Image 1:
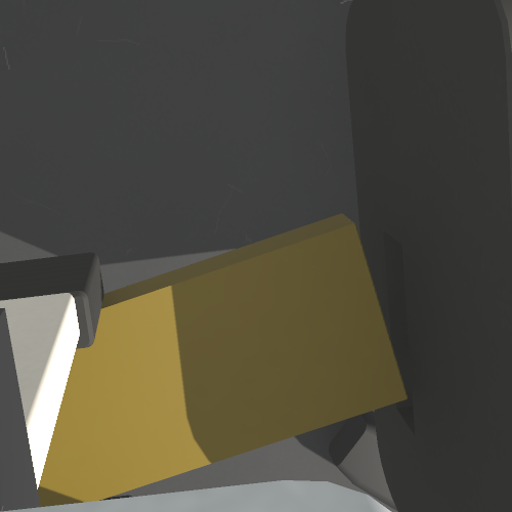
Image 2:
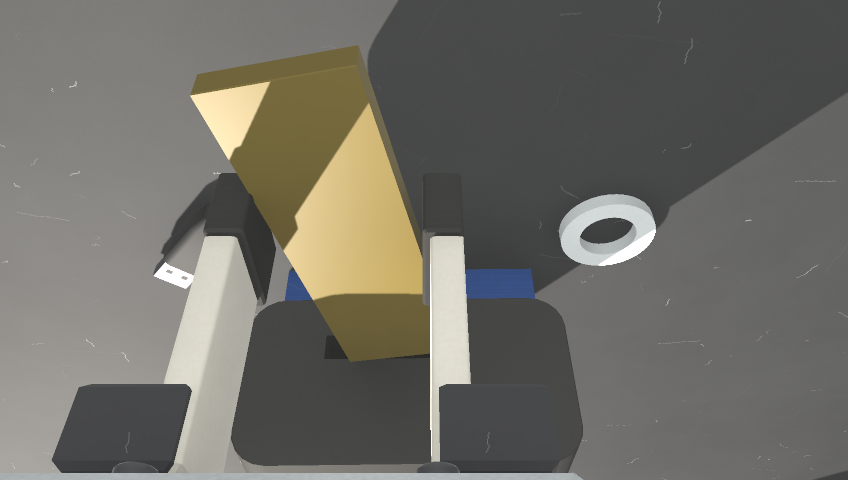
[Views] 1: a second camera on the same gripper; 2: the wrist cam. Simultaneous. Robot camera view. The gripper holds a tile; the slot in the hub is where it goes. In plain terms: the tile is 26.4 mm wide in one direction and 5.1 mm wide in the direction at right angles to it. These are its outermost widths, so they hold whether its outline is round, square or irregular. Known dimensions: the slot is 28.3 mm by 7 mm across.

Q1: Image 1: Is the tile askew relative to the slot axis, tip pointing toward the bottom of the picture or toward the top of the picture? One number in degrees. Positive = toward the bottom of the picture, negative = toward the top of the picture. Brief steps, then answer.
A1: Tip at (375, 305)
30 mm back along its center line: (169, 374)
If it were straight, that would be at (159, 330)
The difference has a component of 44.3 px toward the bottom of the picture
At about 7.55 px/mm, that's 44.3 / 7.55 = 5.9 mm
Its tail end leans asin(5.9 / 30) = 11° that way, so its tip points toward the top of the picture
=> -11

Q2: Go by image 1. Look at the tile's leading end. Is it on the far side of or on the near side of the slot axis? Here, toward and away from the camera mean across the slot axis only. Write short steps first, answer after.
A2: Image 1: tip at (375, 305), slot at (398, 331)
Image 2: tip at (401, 347), slot at (380, 346)
Let g be the gap along the axis, d the offset away from image 1's camera, and s the offset downward in image 1
s ≈ -3.9 mm
In image 1 it looks 2.2 mm out along the axis: 0.96 g + 0.3 d + 0.01 s = 2.2
In image 2 it looks -0.8 mm out along the axis: 0.53 g + 0.8 d - 0.29 s = -0.8
Solving: g = 3.9 mm, d = -5.0 mm
=> near side

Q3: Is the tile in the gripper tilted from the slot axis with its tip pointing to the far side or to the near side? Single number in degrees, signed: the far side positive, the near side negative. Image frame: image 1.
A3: -4

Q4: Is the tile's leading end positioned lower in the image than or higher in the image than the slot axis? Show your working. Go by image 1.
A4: Tip at (375, 305), slot at (398, 331)
Gap along the axis ≈ 3.9 mm
Pushed straight in, it lands at (403, 301)
Its miss has a component of 28.9 px toward the top of the picture
Scale that way ≈ 7.49 px/mm
Offset = 28.9 / 7.49 = 3.9 mm
=> higher
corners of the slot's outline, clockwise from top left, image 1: (383, 230), (401, 244), (415, 436), (396, 408)
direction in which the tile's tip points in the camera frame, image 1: [0.95, -0.33, -0.03]
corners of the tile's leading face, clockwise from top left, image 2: (351, 344), (453, 333), (454, 351), (350, 362)
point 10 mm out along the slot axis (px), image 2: (378, 324)
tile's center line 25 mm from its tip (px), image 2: (376, 292)
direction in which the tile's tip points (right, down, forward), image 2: [0.20, 0.61, 0.76]
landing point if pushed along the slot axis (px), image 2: (402, 355)

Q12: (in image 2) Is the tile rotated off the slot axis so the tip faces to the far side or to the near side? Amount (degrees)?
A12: 1 degree to the far side

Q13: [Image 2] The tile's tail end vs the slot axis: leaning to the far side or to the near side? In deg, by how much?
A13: 1 degree to the near side
